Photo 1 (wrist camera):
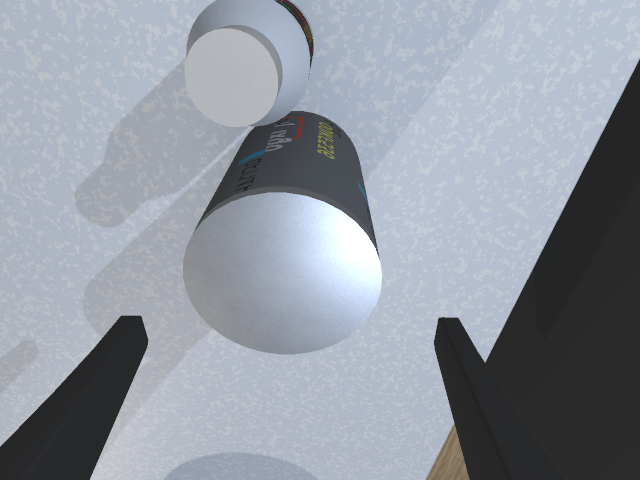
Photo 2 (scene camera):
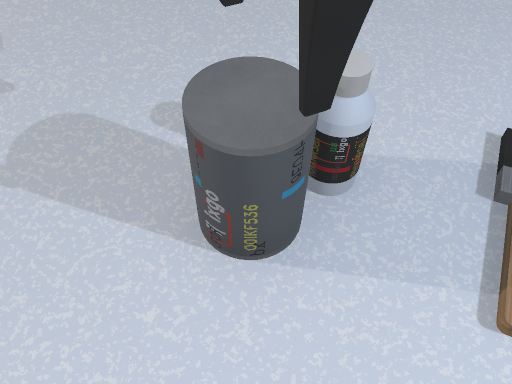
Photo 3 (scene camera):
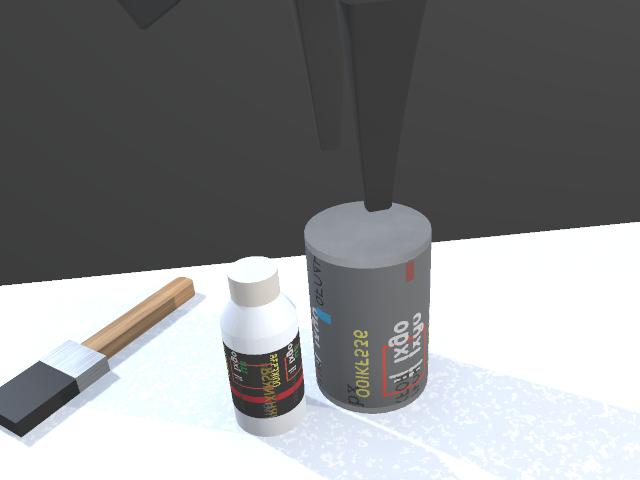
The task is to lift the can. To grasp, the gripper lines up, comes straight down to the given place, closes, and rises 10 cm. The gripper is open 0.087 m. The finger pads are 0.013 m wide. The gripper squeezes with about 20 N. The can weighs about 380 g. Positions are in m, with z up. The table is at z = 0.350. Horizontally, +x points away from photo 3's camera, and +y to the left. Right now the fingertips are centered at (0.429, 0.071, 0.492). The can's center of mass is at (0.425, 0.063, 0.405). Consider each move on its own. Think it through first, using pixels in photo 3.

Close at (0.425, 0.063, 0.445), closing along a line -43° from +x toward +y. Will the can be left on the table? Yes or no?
Open fingertips: (318, 282) and (411, 223)
Their height above the table: 0.095 m
Way in: clear.
The fingers overlap it by 0.015 m from their tips.
Width at the pads: 0.073 m
Once gripped, the pads press on it head-on.
Weight: about 380 g
Center of mass: (369, 305), 0.001 m horizontally from the middle of where it's gripped
The pads can hold that.
Answer: No

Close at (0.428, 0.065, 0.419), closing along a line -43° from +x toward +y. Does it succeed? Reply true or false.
Open fingertips: (317, 317) and (407, 256)
Their height above the table: 0.069 m
Way in: clear.
The fingers overlap it by 0.041 m from their tips.
Width at the pads: 0.073 m
Once gripped, the pads press on it head-on.
Weight: about 380 g
Center of mass: (369, 305), 0.003 m horizontally from the middle of where it's gripped
The pads can hold that.
Answer: true

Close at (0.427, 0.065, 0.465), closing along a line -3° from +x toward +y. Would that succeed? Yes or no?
Open fingertips: (363, 256) and (362, 188)
Their height above the table: 0.115 m
Way in: clear.
Between the pads: nothing. They close 0.005 m short of it.
Answer: No

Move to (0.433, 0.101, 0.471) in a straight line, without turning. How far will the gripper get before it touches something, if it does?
Path of the gripper's tip: (351, 175) to (301, 209)
Height above the table: 0.142 m to 0.121 m
Nothing is in the way.
Answer: All the way

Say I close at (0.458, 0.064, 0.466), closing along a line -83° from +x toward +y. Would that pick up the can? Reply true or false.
Open fingertips: (291, 203) and (429, 188)
Their height above the table: 0.116 m
Way in: clear.
Between the pads: nothing. They close 0.006 m short of it.
Answer: false

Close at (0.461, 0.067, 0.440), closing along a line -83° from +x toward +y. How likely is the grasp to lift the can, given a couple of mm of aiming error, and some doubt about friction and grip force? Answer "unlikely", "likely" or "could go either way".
Open fingertips: (291, 237) and (423, 222)
Their height above the table: 0.090 m
Way in: clear.
The fingers overlap it by 0.020 m from their tips.
They meet a corner or a slope.
That's too steep for friction to hold.
Answer: unlikely

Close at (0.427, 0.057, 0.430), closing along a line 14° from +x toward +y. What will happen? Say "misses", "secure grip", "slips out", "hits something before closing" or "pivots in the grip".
Open fingertips: (356, 238) and (403, 309)
Their height above the table: 0.080 m
Way in: clear.
The fingers overlap it by 0.030 m from their tips.
Width at the pads: 0.073 m
Once gripped, the pads press on it head-on.
Weight: about 380 g
Center of mass: (369, 305), 0.006 m horizontally from the middle of where it's gripped
The pads can hold that.
Answer: secure grip

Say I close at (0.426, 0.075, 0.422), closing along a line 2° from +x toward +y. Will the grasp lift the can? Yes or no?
Open fingertips: (344, 248) and (356, 325)
Their height above the table: 0.072 m
Way in: clear.
The fingers overlap it by 0.038 m from their tips.
Width at the pads: 0.072 m
Once gripped, the pads press on it about 5° from head-on.
Weight: about 380 g
Center of mass: (369, 305), 0.012 m horizontally from the middle of where it's gripped
The pads can hold that.
Answer: Yes
